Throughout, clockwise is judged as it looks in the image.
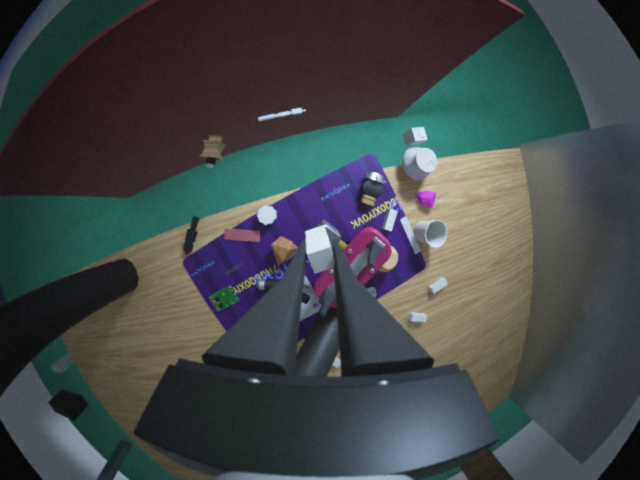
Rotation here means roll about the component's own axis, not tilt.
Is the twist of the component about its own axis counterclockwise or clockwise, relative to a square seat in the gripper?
Counterclockwise
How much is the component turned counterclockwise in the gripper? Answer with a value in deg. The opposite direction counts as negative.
19
